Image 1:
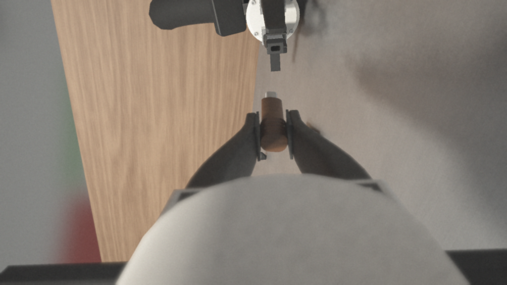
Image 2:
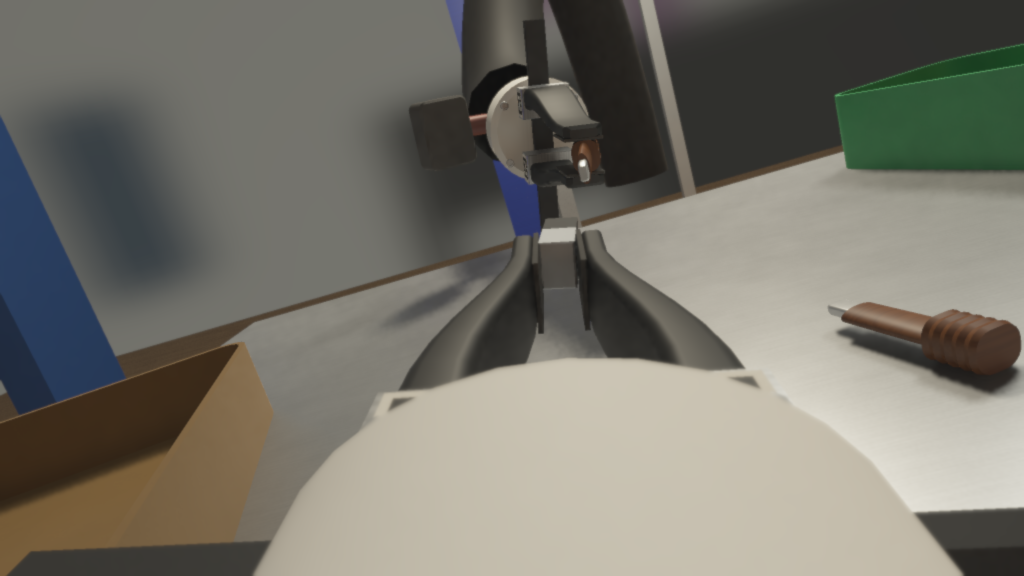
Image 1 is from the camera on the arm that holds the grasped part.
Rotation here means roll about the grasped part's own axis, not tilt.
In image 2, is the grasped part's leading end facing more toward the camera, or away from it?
Toward
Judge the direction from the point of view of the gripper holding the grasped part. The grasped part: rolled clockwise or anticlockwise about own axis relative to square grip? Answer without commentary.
Clockwise
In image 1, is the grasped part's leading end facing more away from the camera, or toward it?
Away
